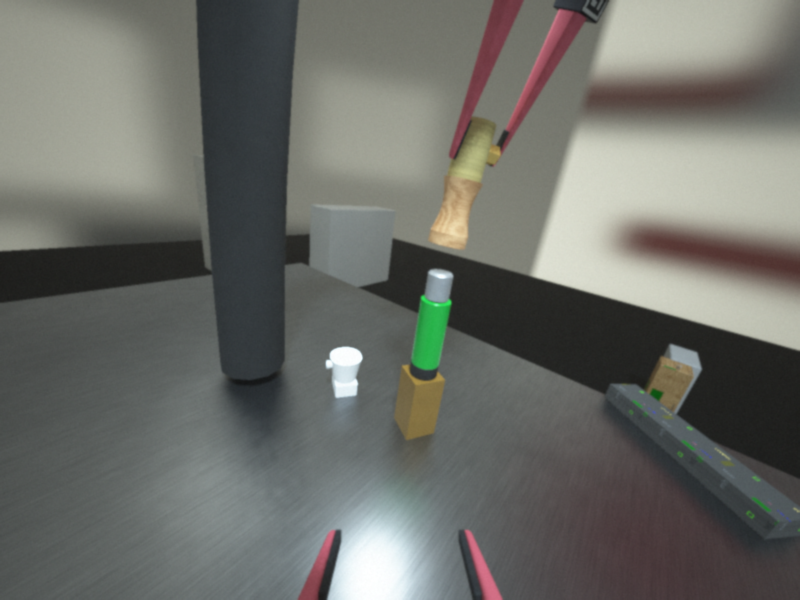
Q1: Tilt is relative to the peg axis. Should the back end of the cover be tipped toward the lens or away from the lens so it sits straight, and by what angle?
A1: Toward the lens, 5°
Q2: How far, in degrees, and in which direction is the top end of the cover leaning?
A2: 5° to the right
